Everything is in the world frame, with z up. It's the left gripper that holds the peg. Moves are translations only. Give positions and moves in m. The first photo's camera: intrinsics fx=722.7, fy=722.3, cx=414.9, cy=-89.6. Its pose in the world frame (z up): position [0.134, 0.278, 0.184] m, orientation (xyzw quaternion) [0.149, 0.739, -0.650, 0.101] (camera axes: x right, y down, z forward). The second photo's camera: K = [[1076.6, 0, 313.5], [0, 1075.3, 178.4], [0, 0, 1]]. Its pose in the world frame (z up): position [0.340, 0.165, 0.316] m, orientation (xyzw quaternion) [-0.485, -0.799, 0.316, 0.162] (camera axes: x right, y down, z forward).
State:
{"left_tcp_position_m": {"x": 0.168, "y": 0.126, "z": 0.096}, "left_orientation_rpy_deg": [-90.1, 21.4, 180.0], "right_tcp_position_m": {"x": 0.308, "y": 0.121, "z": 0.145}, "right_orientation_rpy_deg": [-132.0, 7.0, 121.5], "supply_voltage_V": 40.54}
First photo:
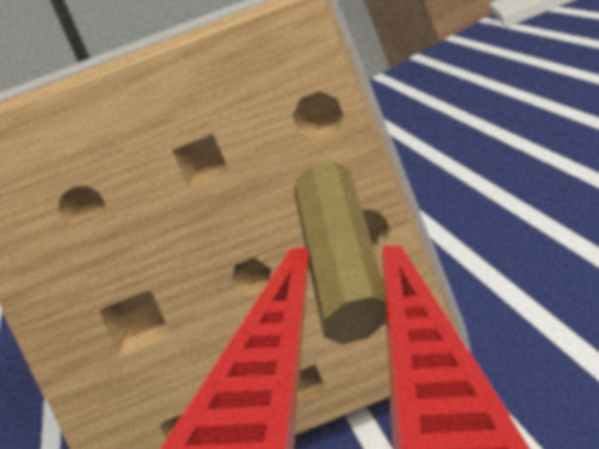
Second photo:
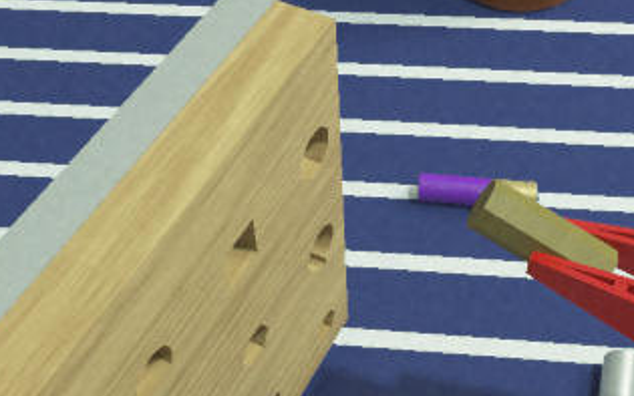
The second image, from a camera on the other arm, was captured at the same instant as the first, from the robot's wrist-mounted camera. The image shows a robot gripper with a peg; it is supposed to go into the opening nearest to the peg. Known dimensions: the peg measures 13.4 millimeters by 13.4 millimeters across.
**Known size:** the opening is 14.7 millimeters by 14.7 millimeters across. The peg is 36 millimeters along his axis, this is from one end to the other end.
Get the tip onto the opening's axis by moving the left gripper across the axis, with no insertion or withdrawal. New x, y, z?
{"x": 0.171, "y": 0.126, "z": 0.096}
